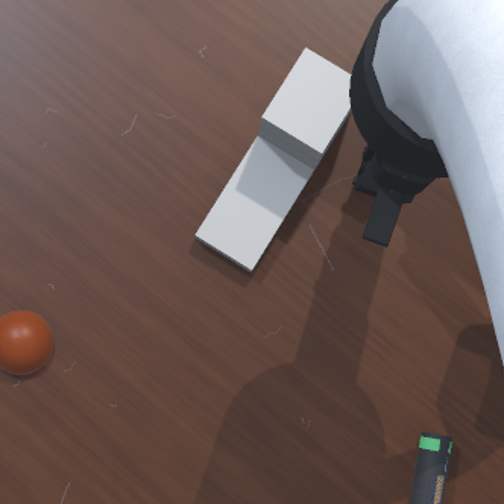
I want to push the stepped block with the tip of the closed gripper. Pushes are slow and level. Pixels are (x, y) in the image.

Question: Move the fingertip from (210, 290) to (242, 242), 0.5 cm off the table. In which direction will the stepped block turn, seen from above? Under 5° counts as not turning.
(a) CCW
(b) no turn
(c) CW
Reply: b
